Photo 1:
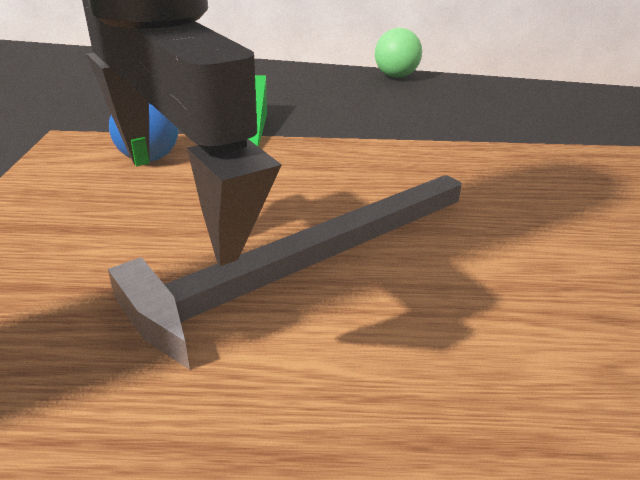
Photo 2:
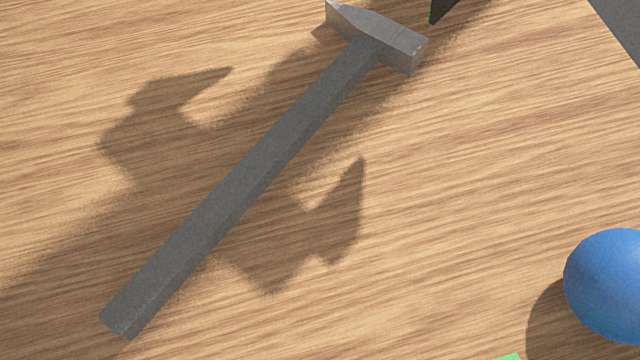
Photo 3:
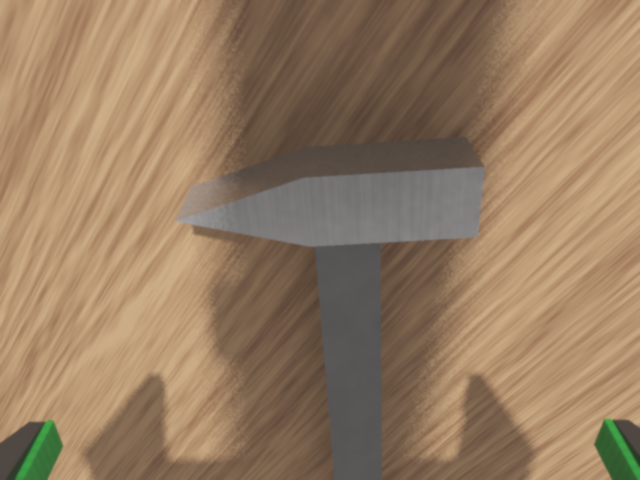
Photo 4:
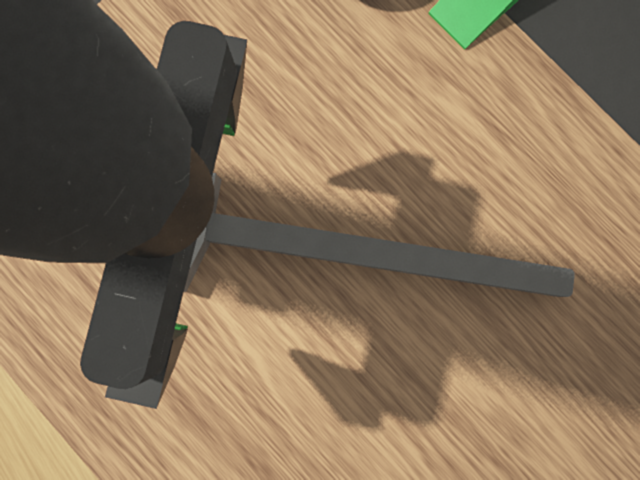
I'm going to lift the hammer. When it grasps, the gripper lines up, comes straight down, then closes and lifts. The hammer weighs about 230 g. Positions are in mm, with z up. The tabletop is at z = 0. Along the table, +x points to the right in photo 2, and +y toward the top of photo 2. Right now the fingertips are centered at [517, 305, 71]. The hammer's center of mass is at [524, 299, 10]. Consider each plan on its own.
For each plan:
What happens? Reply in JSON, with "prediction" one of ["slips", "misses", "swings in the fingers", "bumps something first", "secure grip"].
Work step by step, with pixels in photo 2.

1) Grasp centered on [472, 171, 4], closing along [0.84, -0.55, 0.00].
Open fingertips: [206, 195] and [357, 288]
Their height above the table: 4 mm
Way in: clear.
The fingers overlap it by 11 mm from their tips.
Width at the pads: 19 mm
Once gripped, the pads press on it about 10° from head-on.
Weight: about 230 g
Center of mass: [361, 57], 137 mm horizontally from the middle of where it's gripped
That's more twist than the pads can resist.
Answer: {"prediction": "swings in the fingers"}

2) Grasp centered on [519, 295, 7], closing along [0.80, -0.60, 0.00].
Open fingertips: [293, 32] and [420, 101]
Their height above the table: 7 mm
Way in: clear.
The fingers overlap it by 8 mm from their tips.
Width at the pads: 17 mm
Once gripped, the pads press on it head-on.
Weight: about 230 g
Center of mass: [361, 57], 7 mm horizontally from the middle of where it's gripped
The pads can hold that.
Answer: {"prediction": "secure grip"}

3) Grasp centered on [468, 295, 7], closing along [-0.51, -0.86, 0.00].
Open fingertips: [235, 121] and [318, 17]
Their height above the table: 7 mm
Way in: a finger hits the hammer at [326, 0].
Answer: {"prediction": "bumps something first"}

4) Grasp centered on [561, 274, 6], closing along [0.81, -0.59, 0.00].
Open fingertips: [352, 55] and [490, 128]
Their height above the table: 6 mm
Way in: a finger hits the hammer at [349, 49].
Answer: {"prediction": "bumps something first"}

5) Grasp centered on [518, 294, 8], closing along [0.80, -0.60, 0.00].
Open fingertips: [291, 31] and [419, 101]
Their height above the table: 8 mm
Way in: clear.
The fingers overlap it by 7 mm from their tips.
Width at the pads: 17 mm
Once gripped, the pads press on it head-on.
Weight: about 230 g
Center of mass: [361, 57], 8 mm horizontally from the middle of where it's gripped
The pads can hold that.
Answer: {"prediction": "secure grip"}

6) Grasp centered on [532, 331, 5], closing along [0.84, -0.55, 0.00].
Open fingertips: [310, 1] and [437, 57]
Their height above the table: 5 mm
Way in: clear.
The fingers overlap it by 15 mm from their tips.
They meet a corner or a slope.
That's too steep for friction to hold.
Answer: {"prediction": "slips"}
